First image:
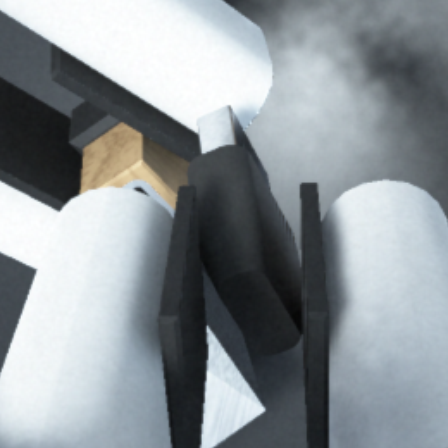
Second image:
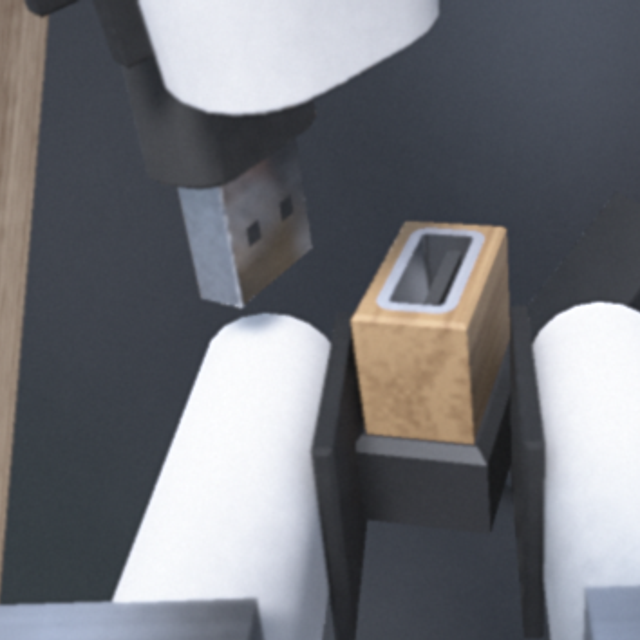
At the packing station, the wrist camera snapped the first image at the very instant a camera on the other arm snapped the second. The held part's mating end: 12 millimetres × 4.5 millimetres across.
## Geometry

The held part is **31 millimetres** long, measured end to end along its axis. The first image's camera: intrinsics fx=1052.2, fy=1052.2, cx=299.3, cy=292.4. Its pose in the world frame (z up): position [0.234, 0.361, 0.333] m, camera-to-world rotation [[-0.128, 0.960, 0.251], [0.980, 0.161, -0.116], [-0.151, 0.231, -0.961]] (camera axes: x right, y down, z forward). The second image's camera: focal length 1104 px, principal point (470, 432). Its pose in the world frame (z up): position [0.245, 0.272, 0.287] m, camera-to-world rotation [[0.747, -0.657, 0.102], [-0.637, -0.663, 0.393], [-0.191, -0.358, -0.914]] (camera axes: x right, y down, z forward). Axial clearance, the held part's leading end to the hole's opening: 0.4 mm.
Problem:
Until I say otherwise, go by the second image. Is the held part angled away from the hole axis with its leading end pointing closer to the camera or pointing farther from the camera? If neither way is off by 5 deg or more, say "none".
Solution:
none
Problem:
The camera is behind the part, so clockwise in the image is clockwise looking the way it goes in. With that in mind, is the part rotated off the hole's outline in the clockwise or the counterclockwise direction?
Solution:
It's rotated off in the clockwise direction.
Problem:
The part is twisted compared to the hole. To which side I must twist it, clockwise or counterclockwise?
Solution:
Counterclockwise
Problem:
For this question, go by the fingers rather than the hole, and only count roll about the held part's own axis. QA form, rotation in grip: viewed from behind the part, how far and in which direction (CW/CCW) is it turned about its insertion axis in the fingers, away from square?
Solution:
21° CCW
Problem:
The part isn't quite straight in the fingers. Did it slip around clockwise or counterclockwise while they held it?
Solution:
It slipped around counterclockwise, 21 degrees.
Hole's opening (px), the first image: (154, 226)
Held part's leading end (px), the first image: (233, 146)
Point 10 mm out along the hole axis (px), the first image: (155, 273)
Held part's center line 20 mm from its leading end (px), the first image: (249, 247)
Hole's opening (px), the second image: (432, 268)
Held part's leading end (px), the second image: (258, 273)
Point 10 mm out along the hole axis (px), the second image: (424, 167)
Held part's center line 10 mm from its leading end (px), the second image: (240, 171)
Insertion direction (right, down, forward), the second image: [0.05, 0.78, 0.63]
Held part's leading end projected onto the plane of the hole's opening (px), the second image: (259, 277)
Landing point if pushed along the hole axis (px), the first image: (232, 145)
